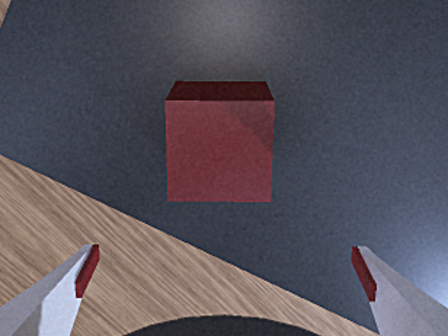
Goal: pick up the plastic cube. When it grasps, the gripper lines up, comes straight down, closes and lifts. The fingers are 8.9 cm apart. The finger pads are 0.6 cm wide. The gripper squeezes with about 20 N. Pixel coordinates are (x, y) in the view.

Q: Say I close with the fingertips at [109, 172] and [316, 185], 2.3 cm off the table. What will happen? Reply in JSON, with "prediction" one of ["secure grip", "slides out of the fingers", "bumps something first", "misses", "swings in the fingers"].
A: {"prediction": "secure grip"}
